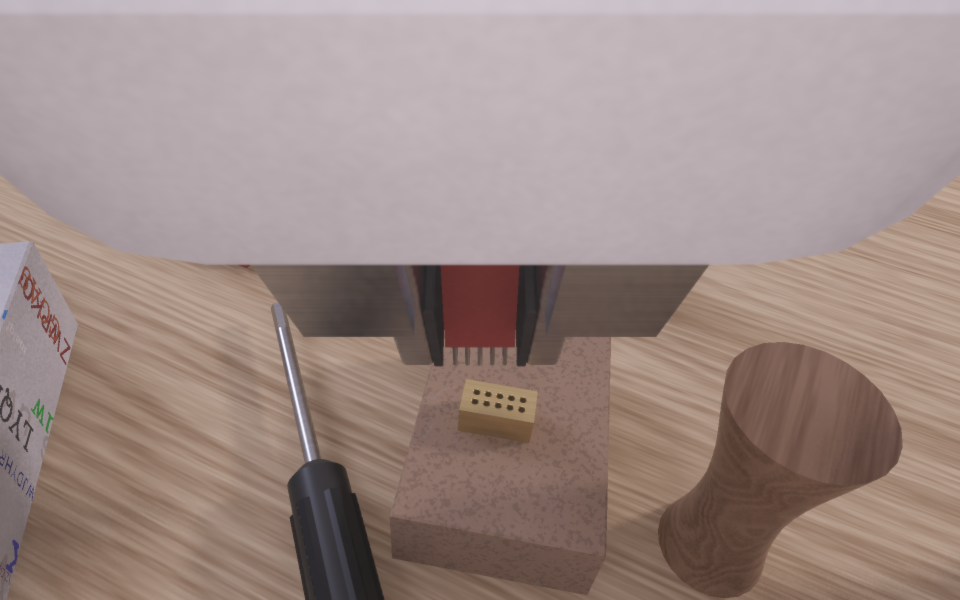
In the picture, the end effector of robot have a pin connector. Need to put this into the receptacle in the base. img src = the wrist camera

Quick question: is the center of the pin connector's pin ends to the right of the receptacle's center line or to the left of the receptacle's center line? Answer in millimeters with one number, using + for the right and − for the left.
-5
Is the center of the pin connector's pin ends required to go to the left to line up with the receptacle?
No
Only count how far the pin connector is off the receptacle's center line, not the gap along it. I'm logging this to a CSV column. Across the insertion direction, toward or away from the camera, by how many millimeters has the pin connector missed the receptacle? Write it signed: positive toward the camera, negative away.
-3
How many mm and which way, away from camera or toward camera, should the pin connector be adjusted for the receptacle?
3 mm toward the camera.
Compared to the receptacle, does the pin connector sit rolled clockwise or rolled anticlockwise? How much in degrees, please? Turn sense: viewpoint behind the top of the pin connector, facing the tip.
Anticlockwise, 9.0°
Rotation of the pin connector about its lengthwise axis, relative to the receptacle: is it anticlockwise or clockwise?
Anticlockwise
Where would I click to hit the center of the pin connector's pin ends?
(479, 359)
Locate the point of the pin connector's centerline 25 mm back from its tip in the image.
(479, 269)
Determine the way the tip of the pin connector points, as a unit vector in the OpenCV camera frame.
[0.00, 0.71, 0.70]
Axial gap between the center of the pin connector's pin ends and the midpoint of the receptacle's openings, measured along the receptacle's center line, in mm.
10 mm
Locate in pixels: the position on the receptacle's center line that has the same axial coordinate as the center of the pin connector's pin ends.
(503, 372)
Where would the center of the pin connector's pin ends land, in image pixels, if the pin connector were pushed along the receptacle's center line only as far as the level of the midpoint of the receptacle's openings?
(476, 387)
